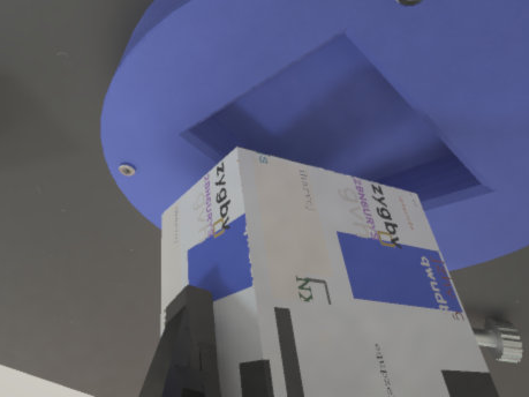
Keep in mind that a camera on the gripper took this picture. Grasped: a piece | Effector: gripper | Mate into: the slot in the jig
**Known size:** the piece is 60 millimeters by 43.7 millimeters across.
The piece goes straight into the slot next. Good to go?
No. Swing the piece's back end 8° left and 11° towards the camera, pivoting on its leading end. Twist it 16° clockwise, as seen from its back end. Shift the piece 14 mm right and 9 mm towards the camera. Then slide it straight in.

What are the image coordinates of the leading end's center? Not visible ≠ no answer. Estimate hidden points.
x=281, y=201

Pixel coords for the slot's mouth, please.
x=330, y=161

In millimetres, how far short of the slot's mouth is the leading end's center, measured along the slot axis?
8 mm

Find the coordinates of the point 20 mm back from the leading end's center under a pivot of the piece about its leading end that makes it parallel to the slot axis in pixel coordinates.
x=282, y=265

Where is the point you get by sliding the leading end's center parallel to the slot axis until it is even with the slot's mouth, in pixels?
x=281, y=181

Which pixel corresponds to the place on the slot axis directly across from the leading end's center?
x=333, y=183
